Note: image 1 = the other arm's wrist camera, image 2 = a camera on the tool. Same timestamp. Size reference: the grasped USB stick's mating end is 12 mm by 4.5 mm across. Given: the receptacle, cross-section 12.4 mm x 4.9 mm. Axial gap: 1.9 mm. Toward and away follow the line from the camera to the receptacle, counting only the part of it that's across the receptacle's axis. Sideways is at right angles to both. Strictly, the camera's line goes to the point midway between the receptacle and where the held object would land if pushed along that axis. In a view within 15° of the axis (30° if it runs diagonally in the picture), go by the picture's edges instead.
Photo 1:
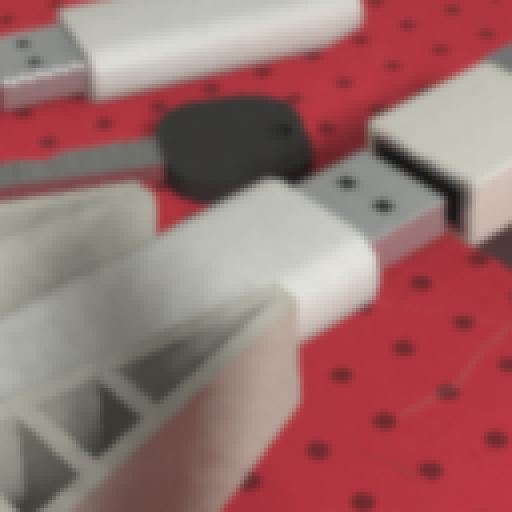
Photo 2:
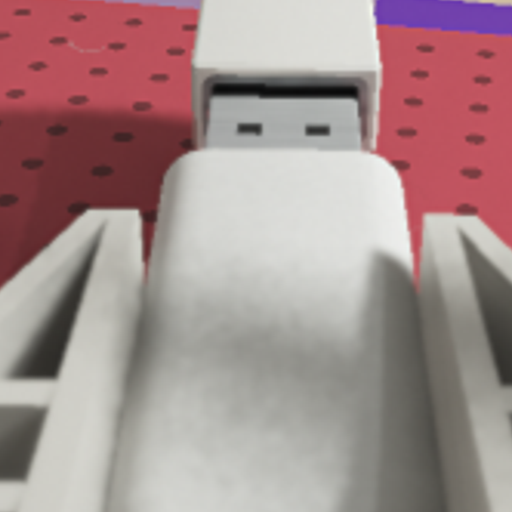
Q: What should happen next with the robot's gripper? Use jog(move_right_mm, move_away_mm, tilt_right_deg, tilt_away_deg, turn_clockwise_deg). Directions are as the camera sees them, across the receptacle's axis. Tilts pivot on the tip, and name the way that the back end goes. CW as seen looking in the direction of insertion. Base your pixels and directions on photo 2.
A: jog(0.1, 0.0, 0, 0, 0)
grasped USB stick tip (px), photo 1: x=403, y=190
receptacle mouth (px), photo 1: x=417, y=183
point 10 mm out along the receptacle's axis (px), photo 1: x=348, y=222
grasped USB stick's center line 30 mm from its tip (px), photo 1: x=179, y=315
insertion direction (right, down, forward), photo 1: [0.76, -0.31, 0.58]
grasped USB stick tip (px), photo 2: x=283, y=121
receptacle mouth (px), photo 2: x=285, y=110
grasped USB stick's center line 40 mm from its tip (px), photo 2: x=278, y=454
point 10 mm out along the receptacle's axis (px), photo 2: x=284, y=170
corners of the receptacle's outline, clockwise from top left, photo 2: x=210, y=82, x=360, y=85, x=357, y=137, x=212, y=135
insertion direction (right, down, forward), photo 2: [0.00, -0.60, 0.80]
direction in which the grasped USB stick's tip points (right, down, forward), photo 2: [0.00, -0.60, 0.80]
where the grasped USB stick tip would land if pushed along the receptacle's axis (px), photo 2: x=283, y=111
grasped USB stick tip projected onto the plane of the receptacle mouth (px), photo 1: x=416, y=183

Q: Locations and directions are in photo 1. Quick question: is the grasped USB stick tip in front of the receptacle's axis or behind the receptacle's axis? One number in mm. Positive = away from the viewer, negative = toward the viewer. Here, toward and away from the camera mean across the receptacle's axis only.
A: 0.1
